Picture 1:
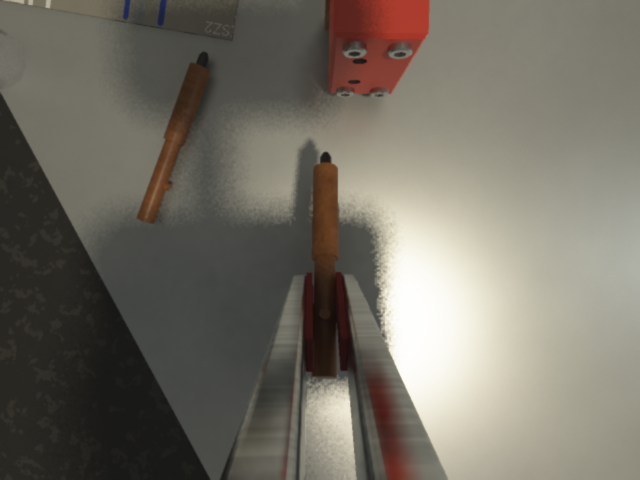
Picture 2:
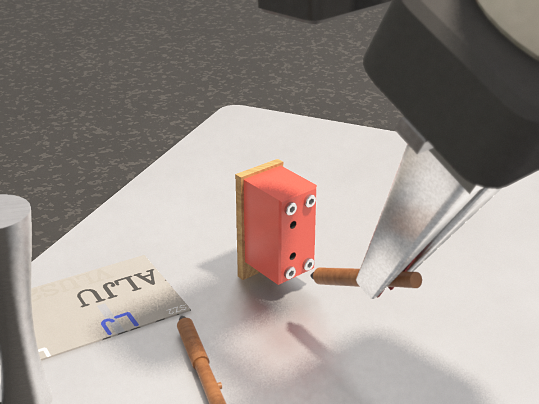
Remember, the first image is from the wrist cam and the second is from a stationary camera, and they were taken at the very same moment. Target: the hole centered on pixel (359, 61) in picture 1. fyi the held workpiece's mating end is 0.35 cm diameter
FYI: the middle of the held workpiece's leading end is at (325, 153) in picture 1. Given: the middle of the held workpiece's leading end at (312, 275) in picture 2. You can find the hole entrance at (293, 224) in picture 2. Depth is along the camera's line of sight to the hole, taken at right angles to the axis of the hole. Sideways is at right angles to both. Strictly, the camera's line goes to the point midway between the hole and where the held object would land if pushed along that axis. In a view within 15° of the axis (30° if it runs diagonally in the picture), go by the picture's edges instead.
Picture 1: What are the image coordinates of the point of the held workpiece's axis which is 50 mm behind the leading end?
(324, 317)
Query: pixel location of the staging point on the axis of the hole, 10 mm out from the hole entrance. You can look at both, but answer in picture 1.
(359, 98)
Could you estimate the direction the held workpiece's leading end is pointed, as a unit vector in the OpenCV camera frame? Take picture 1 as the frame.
[0.01, -0.92, 0.38]
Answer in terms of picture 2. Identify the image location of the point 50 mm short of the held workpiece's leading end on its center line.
(389, 278)
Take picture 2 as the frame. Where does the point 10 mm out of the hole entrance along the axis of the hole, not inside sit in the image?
(307, 233)
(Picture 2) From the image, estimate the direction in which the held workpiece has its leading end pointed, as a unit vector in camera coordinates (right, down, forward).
[-0.56, 0.04, 0.82]
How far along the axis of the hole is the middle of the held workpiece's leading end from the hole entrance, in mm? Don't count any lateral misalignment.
23.1 mm
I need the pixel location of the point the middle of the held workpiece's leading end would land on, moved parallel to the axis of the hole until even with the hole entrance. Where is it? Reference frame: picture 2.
(278, 253)
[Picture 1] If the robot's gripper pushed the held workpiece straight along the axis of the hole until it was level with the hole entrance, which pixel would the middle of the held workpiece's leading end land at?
(326, 75)
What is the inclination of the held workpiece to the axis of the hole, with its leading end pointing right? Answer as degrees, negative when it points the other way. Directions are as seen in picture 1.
-1
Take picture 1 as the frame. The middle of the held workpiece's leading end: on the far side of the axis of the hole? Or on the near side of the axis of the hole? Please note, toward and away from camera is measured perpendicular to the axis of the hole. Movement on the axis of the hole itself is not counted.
far side
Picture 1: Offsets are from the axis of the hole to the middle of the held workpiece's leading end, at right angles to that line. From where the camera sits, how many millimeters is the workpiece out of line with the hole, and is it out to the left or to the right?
9.3 mm, to the left
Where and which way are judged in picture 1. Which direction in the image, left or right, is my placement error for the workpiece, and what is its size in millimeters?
Left, 9.3 mm
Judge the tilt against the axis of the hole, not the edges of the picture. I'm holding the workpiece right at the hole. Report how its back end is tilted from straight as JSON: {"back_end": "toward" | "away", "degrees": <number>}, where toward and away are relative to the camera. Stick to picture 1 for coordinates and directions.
{"back_end": "toward", "degrees": 26}
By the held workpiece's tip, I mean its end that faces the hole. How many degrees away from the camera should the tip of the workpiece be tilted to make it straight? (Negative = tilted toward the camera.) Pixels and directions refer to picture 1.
-26°
